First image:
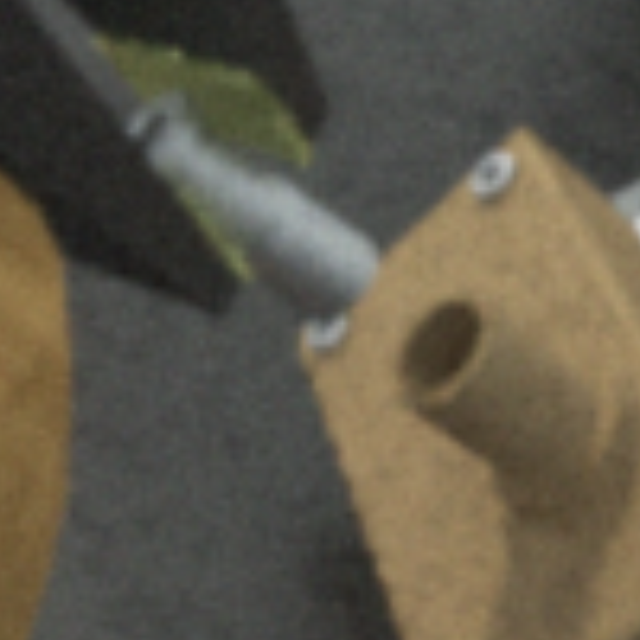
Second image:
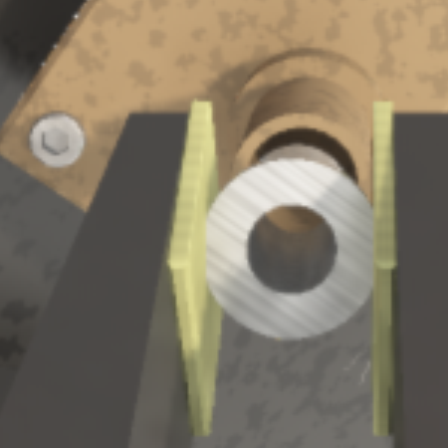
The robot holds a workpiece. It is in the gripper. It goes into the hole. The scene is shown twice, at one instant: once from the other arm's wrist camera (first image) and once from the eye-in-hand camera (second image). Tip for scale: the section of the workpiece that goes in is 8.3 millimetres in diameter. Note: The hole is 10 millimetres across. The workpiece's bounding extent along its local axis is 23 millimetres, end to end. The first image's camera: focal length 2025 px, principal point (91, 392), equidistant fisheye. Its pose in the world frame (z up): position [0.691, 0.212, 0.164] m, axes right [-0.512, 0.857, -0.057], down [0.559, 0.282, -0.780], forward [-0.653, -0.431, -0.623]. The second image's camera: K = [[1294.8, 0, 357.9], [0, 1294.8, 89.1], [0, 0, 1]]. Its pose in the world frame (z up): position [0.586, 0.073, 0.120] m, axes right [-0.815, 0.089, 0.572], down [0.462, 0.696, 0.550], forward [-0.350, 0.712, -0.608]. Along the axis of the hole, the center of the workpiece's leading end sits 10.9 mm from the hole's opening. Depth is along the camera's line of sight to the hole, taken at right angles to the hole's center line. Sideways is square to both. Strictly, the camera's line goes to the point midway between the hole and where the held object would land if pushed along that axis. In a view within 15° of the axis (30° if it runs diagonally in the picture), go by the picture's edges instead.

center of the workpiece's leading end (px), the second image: (297, 197)
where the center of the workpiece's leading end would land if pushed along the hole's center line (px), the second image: (302, 160)
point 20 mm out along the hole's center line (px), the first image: (288, 235)
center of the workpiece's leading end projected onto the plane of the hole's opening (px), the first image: (426, 343)
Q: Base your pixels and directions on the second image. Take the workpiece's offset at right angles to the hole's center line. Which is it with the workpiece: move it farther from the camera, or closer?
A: Move it farther from the camera, 2 mm.
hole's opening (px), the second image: (301, 181)
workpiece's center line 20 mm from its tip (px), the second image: (292, 241)
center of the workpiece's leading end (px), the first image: (346, 284)
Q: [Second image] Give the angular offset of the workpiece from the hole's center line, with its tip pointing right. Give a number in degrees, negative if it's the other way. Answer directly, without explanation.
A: 0
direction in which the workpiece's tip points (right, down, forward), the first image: [0.79, 0.51, 0.35]
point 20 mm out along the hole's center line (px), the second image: (290, 258)
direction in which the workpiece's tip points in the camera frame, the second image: [-0.03, -0.06, 1.00]
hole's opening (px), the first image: (439, 346)
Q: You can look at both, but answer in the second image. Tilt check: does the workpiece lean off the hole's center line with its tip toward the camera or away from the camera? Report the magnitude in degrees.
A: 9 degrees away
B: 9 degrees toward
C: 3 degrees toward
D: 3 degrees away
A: A
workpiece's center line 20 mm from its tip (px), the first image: (171, 160)
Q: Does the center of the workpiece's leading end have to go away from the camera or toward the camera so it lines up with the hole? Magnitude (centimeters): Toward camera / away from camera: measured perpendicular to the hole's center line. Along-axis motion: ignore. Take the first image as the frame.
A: toward, 0.2 cm
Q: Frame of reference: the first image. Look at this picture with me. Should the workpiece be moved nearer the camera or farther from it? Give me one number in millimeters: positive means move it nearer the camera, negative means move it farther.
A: +2 mm
